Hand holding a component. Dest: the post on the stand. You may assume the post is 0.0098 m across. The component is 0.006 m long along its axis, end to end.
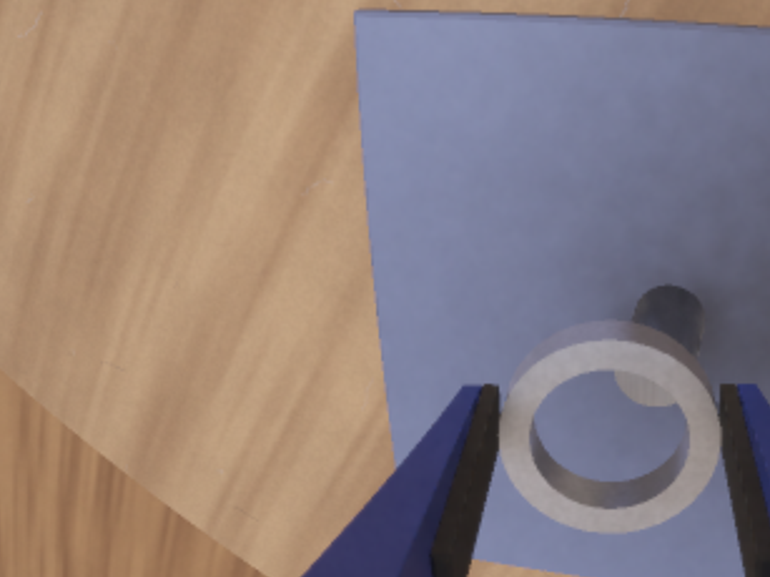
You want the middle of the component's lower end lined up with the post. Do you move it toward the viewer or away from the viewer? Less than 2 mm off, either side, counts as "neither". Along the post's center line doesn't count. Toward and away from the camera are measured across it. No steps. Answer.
neither
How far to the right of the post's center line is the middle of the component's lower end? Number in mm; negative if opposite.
-3.3
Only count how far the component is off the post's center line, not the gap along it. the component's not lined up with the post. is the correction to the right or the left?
to the right
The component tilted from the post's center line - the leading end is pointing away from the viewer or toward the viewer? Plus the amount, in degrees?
away, 9°
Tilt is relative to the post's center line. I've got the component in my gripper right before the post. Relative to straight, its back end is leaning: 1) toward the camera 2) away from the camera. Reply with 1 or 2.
1
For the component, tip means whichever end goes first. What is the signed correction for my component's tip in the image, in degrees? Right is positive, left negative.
8°
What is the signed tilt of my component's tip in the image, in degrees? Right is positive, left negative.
-8°
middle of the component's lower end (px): (610, 417)
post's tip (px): (653, 373)
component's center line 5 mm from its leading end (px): (609, 438)
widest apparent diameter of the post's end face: 79 px
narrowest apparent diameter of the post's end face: 66 px
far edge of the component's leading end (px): (585, 502)
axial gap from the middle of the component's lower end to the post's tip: 12.3 mm
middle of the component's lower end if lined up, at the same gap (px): (636, 429)
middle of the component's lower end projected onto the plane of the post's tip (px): (629, 362)
